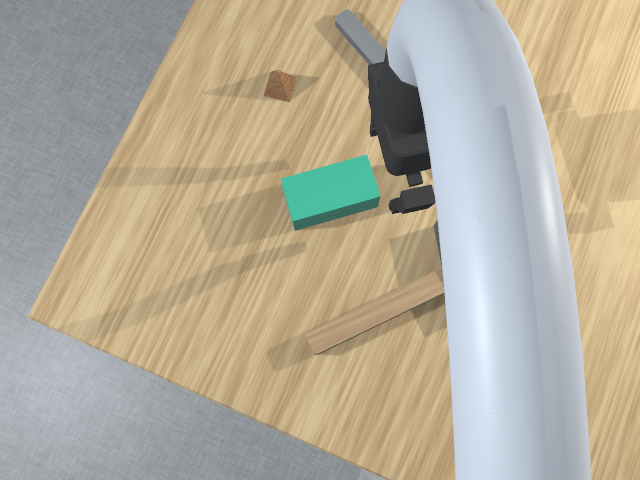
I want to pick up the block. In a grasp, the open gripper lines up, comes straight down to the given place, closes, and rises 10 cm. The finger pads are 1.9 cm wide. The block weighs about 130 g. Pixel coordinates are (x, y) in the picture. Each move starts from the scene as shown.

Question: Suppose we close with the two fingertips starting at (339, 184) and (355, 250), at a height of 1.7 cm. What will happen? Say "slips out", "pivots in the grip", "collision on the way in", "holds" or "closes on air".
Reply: collision on the way in

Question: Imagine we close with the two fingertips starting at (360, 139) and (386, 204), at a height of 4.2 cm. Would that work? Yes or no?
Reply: No

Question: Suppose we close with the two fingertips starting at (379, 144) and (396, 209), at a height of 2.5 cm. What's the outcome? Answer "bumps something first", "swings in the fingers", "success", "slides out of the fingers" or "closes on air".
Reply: closes on air

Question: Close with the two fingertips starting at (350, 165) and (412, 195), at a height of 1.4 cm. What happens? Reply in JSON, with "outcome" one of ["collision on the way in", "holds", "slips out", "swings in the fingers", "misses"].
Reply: {"outcome": "collision on the way in"}
